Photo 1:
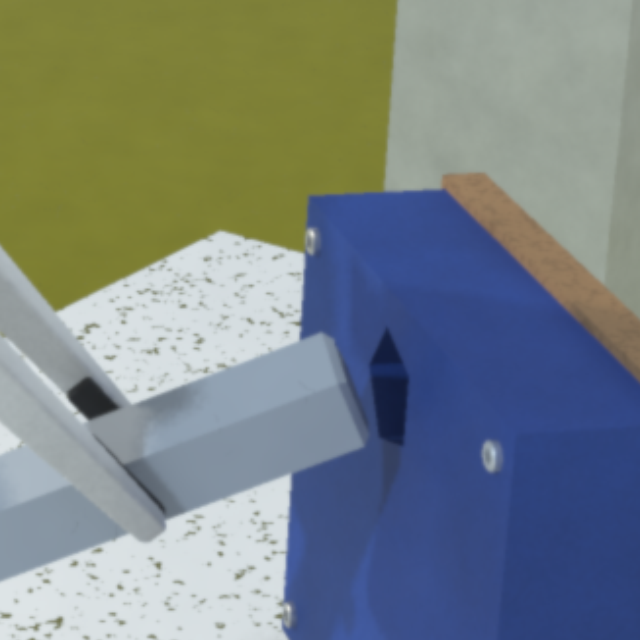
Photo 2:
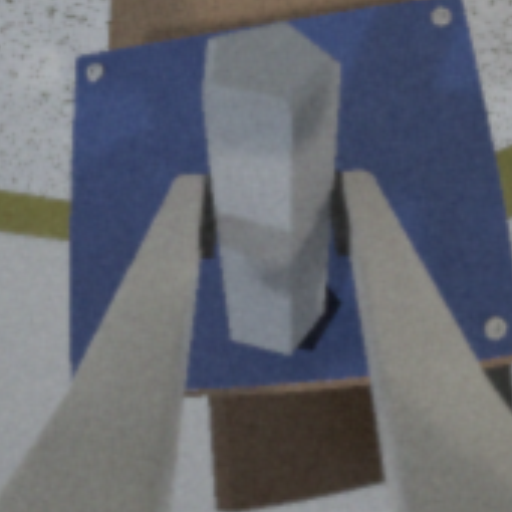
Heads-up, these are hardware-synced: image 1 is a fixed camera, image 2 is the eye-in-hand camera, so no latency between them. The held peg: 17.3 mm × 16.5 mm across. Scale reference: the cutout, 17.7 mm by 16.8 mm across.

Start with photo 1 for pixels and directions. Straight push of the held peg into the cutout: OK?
Not yet. Swing the held peg's back end 16.9 degrees up in the image and 21.6 degrees toward the camera, pivoting on its leading end. Shift the held peg 0.06 cm down in the image and 0.34 cm away from the camera. Then slide it straight in.
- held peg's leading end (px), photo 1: (352, 388)
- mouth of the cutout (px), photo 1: (389, 390)
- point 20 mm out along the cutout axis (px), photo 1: (255, 398)
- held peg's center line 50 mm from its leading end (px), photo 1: (29, 509)
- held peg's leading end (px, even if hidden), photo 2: (272, 316)
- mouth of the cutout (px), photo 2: (293, 307)
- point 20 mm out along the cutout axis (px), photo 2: (272, 296)
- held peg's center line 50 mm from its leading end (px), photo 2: (267, 120)
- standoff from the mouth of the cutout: 0.65 cm
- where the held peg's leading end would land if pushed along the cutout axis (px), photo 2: (279, 319)
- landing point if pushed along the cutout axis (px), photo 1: (396, 385)

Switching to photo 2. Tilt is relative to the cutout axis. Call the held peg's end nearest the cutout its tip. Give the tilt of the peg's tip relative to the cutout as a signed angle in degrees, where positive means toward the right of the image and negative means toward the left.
-9.6°

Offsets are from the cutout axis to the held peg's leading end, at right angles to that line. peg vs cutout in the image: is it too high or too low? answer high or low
low

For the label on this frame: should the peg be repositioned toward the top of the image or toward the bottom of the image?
Top
